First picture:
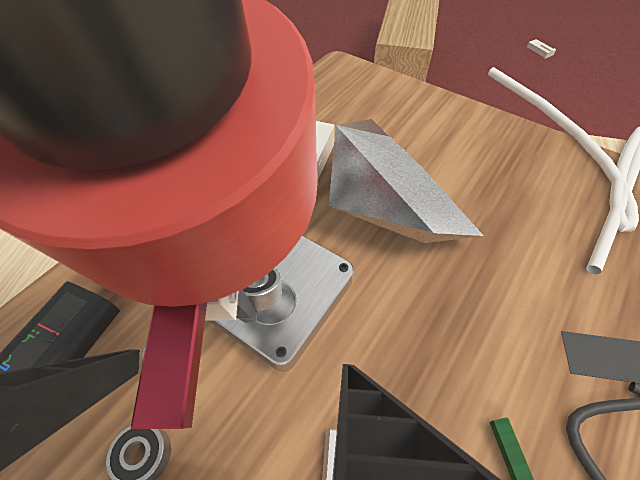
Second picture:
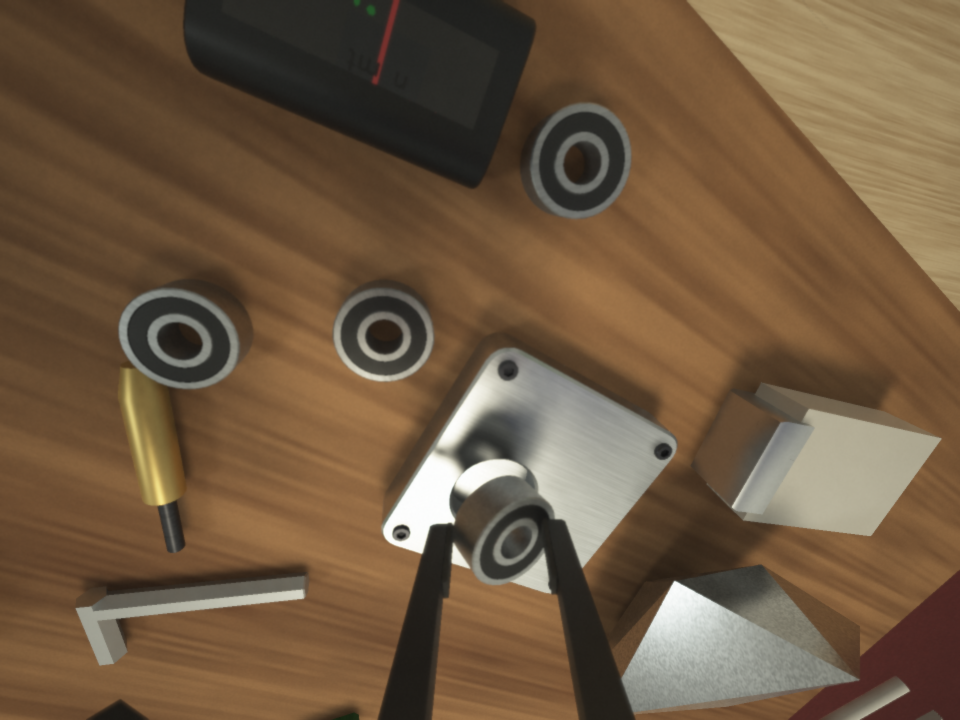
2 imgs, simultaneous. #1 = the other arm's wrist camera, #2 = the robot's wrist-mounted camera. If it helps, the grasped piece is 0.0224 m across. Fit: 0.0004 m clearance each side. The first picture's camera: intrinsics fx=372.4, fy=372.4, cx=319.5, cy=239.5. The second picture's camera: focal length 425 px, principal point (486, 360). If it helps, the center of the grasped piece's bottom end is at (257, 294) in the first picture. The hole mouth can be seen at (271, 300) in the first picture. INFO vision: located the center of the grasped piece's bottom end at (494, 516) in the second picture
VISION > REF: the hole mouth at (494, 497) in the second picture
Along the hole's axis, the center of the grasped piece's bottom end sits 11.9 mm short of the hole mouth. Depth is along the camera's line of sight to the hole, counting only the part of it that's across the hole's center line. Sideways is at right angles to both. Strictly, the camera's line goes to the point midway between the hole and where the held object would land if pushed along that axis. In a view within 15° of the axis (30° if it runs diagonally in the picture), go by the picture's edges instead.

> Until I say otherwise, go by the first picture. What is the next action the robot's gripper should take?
Tilt the grasped piece's back end 7° to the left and 20° nearer to the camera, pivoting on its leading end. Move the grasped piece 0.52 cm to the right and 0.05 cm further from the camera. Then push it straight in.
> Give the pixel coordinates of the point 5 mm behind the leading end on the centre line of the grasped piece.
(256, 285)
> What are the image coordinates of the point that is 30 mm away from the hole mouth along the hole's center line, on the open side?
(262, 270)
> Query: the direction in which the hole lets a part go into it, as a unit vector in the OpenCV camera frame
[0.01, 0.57, 0.82]
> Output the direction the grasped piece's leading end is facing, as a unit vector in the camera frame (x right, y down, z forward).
[0.02, 0.83, 0.56]
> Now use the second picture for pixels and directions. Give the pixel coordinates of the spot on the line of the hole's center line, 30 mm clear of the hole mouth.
(522, 595)
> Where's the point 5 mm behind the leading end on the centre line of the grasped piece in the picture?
(505, 529)
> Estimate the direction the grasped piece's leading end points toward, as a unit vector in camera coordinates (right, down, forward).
[-0.52, -0.31, 0.80]
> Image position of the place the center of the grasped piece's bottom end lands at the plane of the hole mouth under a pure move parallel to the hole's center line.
(485, 484)
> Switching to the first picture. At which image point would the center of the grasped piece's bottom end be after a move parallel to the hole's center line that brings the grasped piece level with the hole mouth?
(261, 305)
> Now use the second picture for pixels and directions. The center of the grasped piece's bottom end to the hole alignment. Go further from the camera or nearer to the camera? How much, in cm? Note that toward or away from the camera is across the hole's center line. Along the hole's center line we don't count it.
further, 0.50 cm
